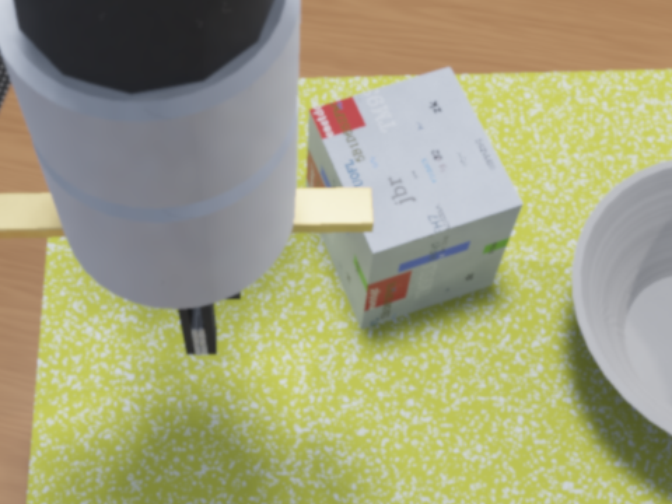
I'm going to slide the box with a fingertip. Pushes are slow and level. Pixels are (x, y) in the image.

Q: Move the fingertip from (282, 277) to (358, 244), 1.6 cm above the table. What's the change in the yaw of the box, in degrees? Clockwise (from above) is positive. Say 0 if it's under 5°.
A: 0
